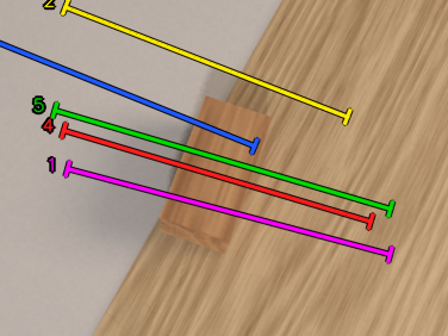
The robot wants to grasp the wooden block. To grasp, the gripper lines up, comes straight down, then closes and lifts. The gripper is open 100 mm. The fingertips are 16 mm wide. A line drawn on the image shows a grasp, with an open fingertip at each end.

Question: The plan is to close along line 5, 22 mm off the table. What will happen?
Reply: The fingers miss it, and close on air.
